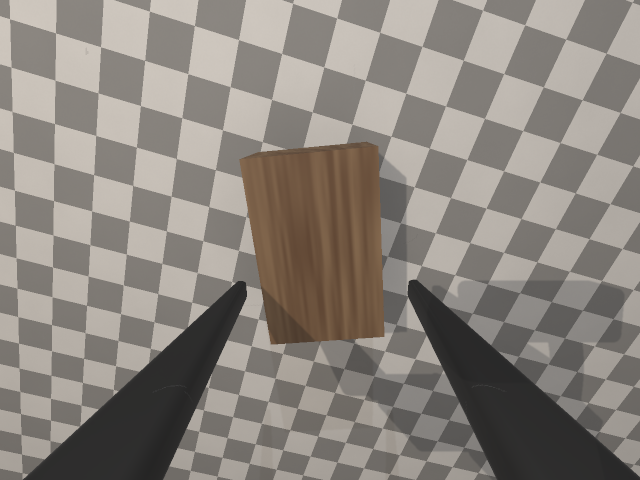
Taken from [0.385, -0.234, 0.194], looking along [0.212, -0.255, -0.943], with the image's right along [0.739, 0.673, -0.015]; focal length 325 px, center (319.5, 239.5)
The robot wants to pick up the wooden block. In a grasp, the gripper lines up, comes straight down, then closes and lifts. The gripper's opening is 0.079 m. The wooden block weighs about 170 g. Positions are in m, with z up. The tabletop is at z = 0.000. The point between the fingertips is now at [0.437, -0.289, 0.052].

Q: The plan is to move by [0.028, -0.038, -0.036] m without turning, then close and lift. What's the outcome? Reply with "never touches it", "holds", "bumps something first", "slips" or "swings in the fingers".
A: never touches it
